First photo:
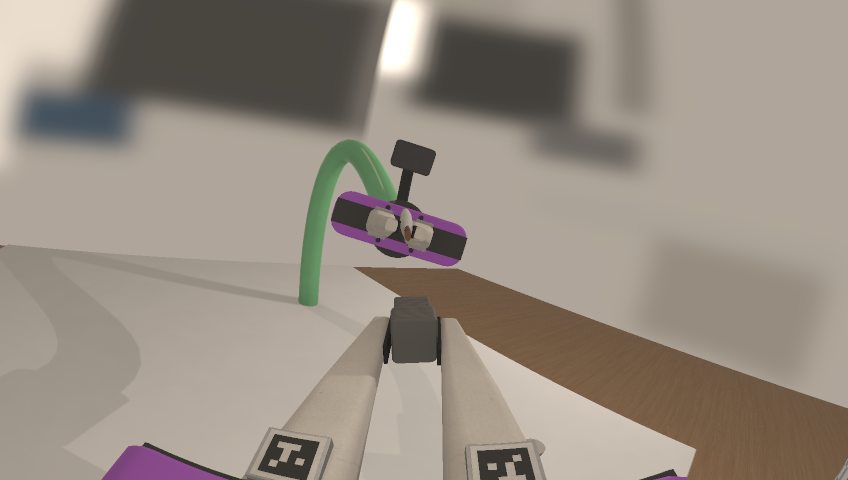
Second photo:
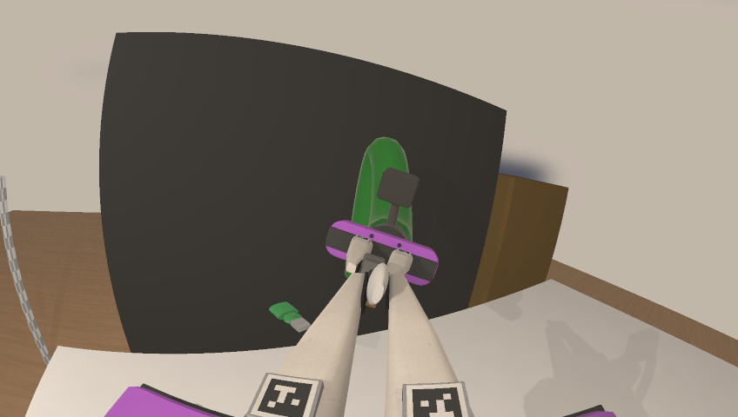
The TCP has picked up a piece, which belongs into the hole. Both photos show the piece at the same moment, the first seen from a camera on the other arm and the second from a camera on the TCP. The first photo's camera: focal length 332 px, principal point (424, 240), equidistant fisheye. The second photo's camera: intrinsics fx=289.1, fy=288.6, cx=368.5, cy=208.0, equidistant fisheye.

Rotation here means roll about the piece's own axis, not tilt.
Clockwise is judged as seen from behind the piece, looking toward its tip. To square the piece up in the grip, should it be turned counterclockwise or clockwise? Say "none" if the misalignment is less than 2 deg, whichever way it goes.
Counterclockwise

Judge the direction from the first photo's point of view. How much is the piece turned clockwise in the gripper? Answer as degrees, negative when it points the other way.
-20.1

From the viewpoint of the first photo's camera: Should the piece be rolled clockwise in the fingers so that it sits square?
Yes
